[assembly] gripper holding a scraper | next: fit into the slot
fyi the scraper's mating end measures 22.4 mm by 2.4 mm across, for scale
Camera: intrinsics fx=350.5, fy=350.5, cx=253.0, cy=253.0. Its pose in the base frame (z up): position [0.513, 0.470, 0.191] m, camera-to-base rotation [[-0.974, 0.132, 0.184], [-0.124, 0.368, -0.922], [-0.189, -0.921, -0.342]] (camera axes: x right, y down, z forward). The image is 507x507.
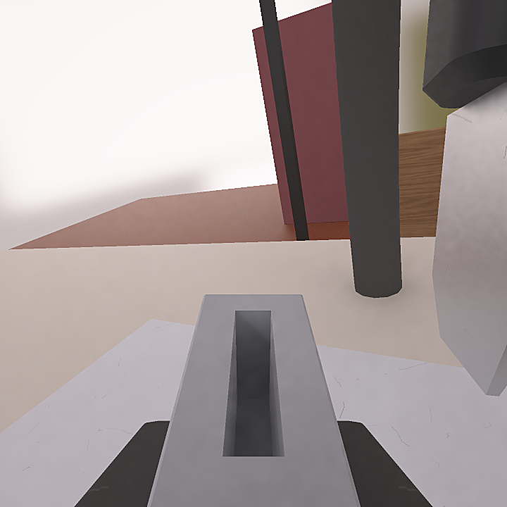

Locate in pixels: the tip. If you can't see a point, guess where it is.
(464, 361)
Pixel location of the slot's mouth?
(253, 363)
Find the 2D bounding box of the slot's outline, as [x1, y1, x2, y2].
[222, 310, 284, 456]
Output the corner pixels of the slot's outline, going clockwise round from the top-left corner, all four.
(235, 310), (271, 310), (284, 456), (222, 456)
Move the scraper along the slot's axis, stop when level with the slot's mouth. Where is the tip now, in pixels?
(461, 371)
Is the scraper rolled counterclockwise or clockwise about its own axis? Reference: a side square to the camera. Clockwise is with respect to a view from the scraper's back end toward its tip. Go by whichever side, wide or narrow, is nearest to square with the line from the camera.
Counterclockwise
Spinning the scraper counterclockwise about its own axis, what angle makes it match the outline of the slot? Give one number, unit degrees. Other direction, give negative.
+11
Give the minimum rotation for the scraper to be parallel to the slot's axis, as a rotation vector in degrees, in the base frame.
[-11, -1, -2]
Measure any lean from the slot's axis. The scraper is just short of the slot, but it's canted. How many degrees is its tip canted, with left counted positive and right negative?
-4°
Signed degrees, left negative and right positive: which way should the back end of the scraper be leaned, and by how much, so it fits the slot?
+4°
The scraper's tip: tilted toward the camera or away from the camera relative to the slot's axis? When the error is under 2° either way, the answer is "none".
Toward
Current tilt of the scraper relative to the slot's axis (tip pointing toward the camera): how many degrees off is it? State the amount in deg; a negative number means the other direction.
+11
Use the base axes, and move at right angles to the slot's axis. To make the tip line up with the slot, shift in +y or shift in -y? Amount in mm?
+y, 1.7 mm
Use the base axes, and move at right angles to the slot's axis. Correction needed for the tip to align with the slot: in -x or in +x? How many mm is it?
+x, 25.0 mm
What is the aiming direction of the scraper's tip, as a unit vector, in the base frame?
[0.16, 0.19, -0.97]
